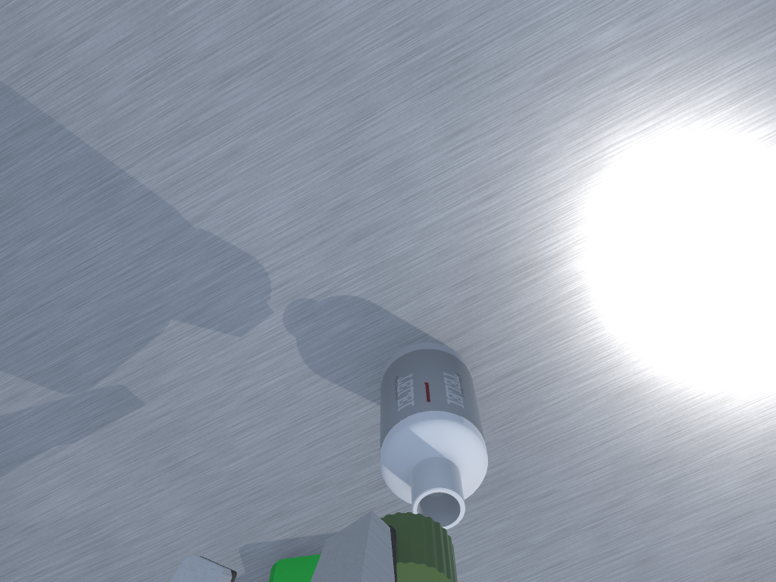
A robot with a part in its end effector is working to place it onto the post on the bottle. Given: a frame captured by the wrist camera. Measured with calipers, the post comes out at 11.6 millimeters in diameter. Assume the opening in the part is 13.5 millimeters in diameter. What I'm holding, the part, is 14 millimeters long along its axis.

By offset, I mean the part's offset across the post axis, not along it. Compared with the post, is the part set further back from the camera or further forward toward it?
Further forward
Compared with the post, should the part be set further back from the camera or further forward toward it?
Further back
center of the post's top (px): (438, 510)
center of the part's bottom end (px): (404, 551)
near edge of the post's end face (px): (437, 488)
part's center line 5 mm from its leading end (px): (405, 569)
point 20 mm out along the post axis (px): (445, 577)
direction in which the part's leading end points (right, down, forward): [0.00, -0.40, 0.92]
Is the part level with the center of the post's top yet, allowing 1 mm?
no
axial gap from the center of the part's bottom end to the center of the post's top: 16 mm
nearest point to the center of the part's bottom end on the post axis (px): (443, 562)
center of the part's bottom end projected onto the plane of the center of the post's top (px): (402, 500)
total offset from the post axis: 8 mm
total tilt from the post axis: 0.1°
